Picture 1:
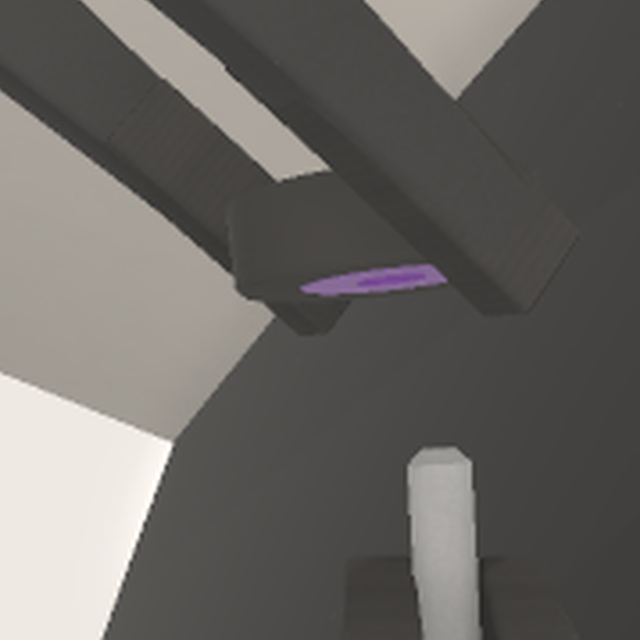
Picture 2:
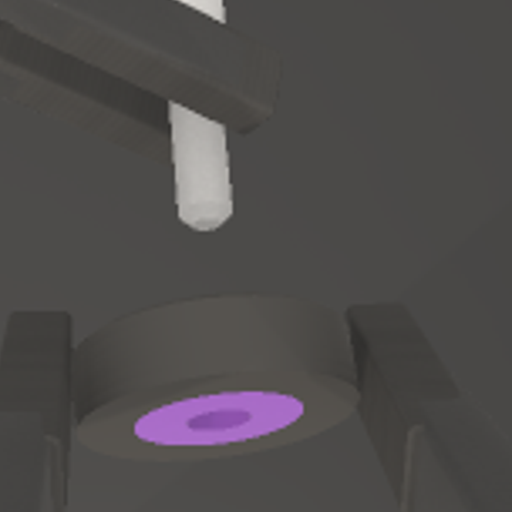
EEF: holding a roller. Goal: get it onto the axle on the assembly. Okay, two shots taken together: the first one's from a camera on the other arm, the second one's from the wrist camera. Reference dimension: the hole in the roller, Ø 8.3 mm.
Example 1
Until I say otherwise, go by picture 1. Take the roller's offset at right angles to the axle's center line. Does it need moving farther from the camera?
Yes.

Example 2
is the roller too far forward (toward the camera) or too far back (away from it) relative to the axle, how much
too far forward, 4 mm

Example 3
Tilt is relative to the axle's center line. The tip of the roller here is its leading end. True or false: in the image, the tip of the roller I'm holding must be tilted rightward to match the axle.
False

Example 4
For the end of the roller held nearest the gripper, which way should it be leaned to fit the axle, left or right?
right

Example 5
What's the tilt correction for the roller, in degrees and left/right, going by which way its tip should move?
3° left

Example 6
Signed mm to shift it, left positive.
-4 mm

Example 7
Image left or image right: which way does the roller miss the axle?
Image left
